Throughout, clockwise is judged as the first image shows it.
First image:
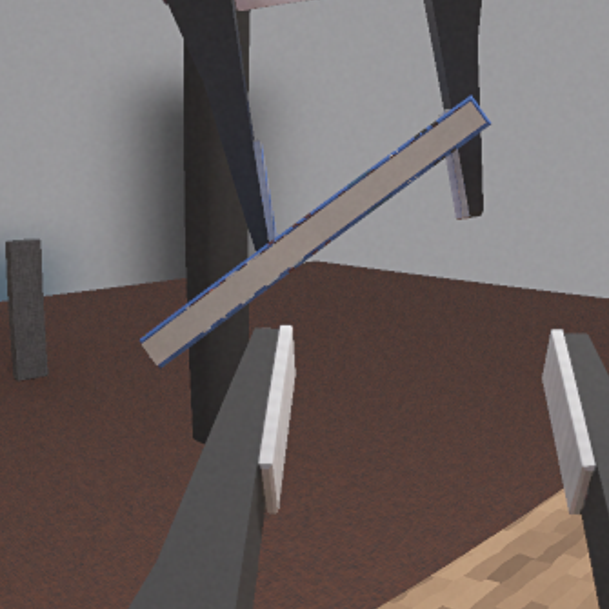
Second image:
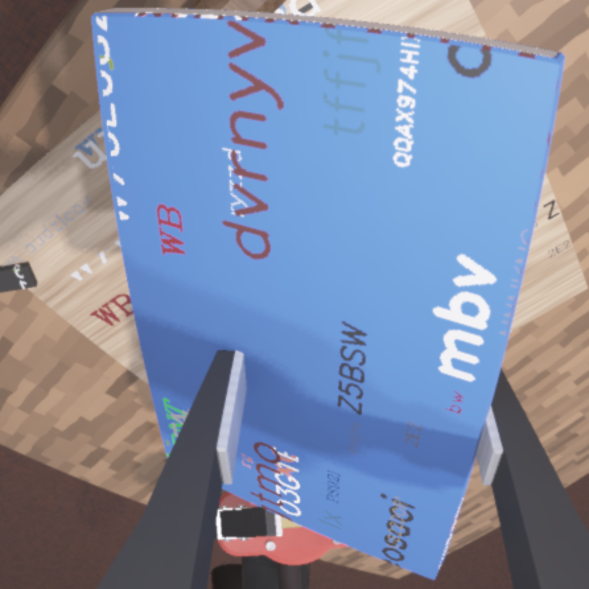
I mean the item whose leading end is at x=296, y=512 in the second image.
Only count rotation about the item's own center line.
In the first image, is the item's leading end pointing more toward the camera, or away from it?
Toward
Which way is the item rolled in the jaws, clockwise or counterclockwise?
Counterclockwise
